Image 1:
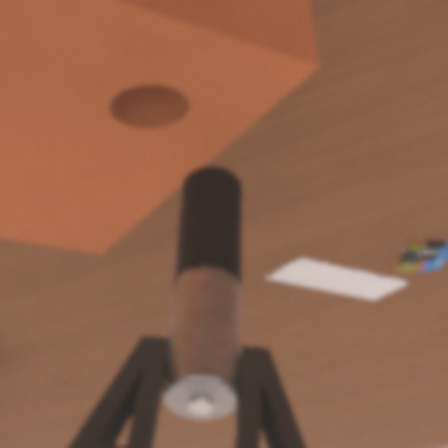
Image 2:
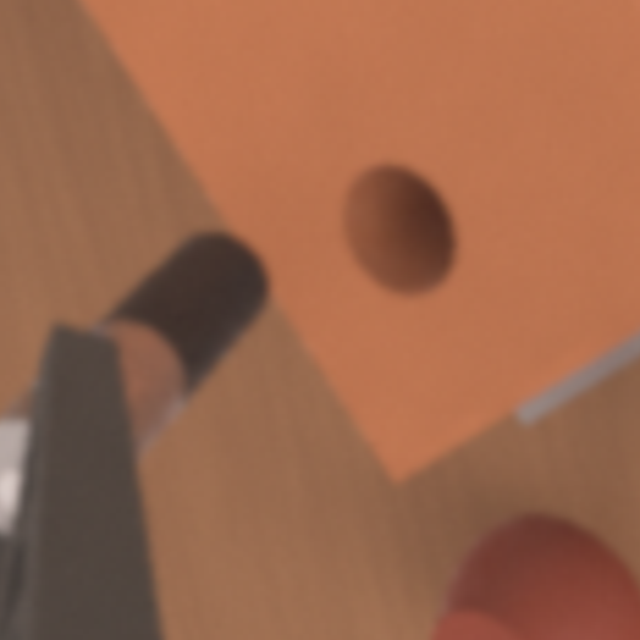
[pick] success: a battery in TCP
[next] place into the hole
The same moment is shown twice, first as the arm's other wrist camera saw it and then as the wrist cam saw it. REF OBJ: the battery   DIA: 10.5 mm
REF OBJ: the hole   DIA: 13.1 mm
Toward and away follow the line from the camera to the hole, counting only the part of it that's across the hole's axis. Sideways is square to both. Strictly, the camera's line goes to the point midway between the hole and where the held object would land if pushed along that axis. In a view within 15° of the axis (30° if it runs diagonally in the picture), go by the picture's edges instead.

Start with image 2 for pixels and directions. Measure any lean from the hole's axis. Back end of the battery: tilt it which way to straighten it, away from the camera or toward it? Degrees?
Away from the camera, 18°
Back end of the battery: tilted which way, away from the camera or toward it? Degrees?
Toward the camera, 18°
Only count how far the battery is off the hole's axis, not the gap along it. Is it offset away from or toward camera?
Away
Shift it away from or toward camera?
Toward
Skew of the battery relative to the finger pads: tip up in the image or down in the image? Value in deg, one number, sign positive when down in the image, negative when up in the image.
-3
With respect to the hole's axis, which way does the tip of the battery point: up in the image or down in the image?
Up
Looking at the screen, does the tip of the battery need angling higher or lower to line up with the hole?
Lower
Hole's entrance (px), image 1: [149, 107]
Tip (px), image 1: [212, 187]
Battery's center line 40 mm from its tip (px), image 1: [202, 377]
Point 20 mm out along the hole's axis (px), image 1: [156, 217]
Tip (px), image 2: [220, 279]
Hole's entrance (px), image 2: [398, 230]
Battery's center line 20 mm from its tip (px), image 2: [143, 361]
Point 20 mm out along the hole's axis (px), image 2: [263, 297]
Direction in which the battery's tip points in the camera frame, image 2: [0.36, -0.32, 0.88]
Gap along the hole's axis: 8.8 mm
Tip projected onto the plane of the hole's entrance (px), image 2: [277, 253]
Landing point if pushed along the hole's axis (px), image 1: [208, 142]
